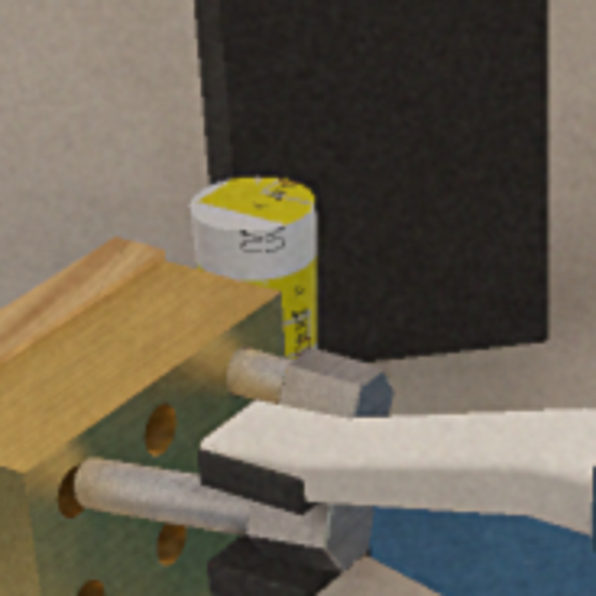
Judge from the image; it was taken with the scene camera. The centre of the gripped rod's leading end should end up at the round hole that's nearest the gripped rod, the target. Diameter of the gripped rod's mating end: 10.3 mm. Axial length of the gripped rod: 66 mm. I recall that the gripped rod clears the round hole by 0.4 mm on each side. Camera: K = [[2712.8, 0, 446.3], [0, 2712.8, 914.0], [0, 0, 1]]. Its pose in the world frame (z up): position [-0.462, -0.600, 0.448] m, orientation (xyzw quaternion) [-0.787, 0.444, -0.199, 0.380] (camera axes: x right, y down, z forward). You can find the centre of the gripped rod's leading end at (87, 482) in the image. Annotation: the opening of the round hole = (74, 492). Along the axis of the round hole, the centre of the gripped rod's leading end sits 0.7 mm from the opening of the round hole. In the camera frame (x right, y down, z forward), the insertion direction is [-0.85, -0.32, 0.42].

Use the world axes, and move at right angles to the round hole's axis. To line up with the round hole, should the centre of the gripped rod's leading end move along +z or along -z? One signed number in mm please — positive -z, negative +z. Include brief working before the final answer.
Move toward the bottom of the picture ≈ 2.6 mm, along [-0.61, 0.00, -0.80]
Move to the far side ≈ -2.4 mm, along [0.80, 0.00, -0.61]
z: 2.6 × -0.8 + -2.4 × -0.61 = -0.6 mm
Answer: 0.6
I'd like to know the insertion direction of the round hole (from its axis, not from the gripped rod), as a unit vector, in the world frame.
[0.00, 1.00, 0.00]
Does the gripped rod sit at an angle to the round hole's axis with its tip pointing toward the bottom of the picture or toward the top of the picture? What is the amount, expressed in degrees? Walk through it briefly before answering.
Tip at (87, 482)
50 mm back along its center line: (284, 516)
If it were straight, that would be at (288, 546)
The difference has a component of 27.1 px toward the top of the picture
At about 5.13 px/mm, that's 27.1 / 5.13 = 5.3 mm
Its rear end leans asin(5.3 / 50) = 6° that way, so its tip points toward the bottom of the picture
Answer: down, 6°
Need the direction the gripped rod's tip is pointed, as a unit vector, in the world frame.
[0.00, 0.99, -0.14]
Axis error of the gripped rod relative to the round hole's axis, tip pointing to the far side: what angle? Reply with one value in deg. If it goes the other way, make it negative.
5
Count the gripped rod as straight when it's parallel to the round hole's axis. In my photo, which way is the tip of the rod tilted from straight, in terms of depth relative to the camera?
Away from the camera
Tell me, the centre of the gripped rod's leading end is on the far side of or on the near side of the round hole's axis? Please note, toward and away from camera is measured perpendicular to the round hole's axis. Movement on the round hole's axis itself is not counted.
far side
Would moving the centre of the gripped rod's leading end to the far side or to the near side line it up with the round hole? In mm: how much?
near side, 2.4 mm
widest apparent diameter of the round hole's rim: 55 px
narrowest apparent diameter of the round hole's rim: 32 px
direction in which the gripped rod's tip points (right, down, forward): [-0.84, -0.21, 0.50]
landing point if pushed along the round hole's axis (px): (84, 481)
